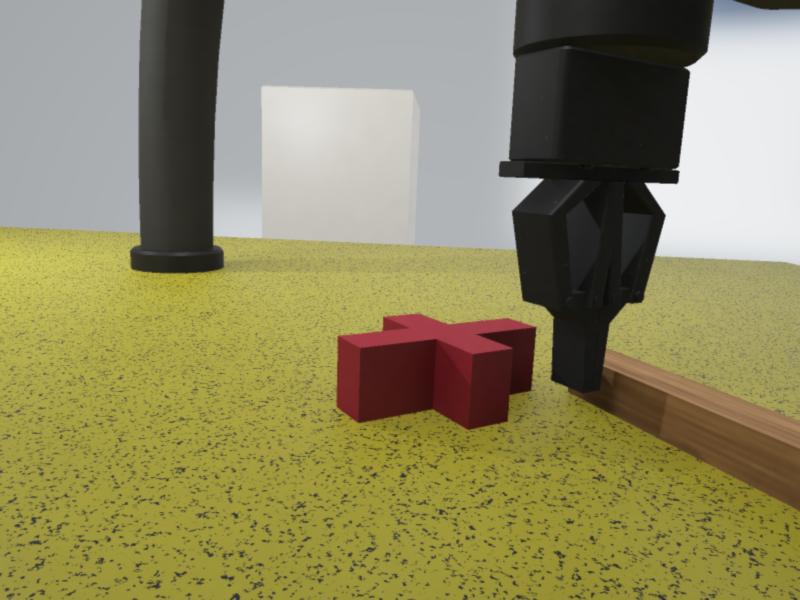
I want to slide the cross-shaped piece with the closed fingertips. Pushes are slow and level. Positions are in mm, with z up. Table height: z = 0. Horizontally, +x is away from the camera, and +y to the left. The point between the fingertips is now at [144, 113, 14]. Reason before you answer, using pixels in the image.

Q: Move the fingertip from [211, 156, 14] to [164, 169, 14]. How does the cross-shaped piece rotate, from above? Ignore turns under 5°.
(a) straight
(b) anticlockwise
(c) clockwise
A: Center of mass: [440, 365]
Path: [460, 341] to [441, 366]
The line of the push goes through the center of mass.
That leaves almost no lever to turn it.
Answer: a
